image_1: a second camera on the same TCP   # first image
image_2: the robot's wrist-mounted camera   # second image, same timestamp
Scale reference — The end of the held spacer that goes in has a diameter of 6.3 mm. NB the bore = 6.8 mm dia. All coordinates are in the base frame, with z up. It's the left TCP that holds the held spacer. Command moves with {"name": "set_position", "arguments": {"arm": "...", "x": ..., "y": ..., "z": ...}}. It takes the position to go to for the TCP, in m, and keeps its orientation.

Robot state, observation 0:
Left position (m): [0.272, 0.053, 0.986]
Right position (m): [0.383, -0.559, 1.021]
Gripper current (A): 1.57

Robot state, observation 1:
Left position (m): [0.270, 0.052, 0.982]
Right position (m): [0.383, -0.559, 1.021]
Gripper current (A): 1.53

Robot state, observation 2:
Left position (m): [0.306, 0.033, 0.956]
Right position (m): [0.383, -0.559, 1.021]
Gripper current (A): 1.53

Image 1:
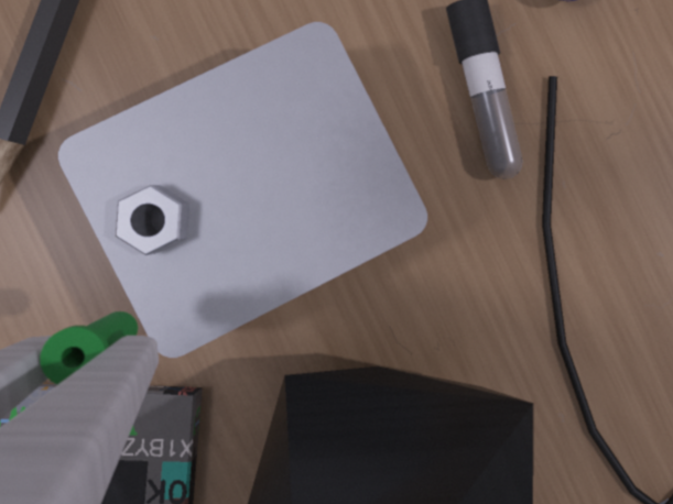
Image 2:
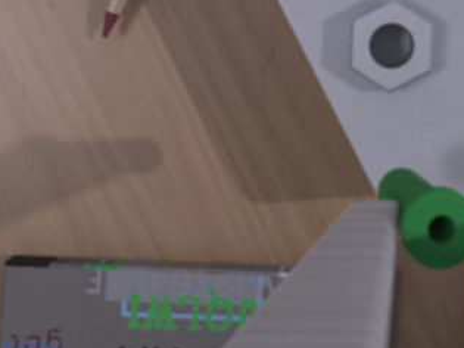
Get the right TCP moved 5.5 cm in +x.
{"name": "set_position", "arguments": {"arm": "right", "x": 0.438, "y": -0.559, "z": 1.021}}

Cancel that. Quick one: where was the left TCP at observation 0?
[0.272, 0.053, 0.986]
